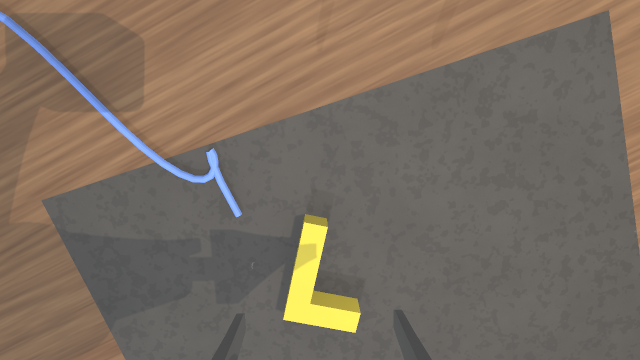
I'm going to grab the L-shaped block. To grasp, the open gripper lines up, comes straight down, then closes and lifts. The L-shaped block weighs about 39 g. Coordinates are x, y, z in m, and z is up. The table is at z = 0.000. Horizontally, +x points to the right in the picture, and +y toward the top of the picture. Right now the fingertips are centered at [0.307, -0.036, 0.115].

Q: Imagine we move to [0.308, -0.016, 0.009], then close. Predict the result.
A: The fingers miss it, and close on air.

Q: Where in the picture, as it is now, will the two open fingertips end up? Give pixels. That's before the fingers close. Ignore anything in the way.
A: [275, 208] and [362, 206]

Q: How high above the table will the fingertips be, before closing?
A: 0.009 m

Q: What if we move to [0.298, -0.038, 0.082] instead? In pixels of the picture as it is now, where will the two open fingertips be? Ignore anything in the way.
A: [241, 284] and [361, 282]

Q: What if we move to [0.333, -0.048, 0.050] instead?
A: [307, 272] and [408, 270]

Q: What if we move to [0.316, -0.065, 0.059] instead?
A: [280, 305] and [384, 302]
